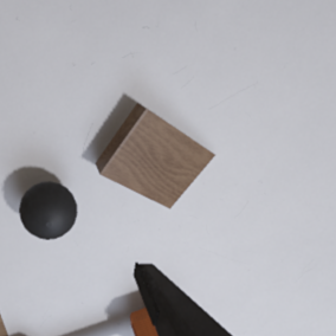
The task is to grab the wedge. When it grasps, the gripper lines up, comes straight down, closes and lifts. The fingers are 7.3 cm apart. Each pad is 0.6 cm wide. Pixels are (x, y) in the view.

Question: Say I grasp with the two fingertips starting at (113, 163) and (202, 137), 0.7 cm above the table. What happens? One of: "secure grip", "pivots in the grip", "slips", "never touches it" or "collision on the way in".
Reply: collision on the way in
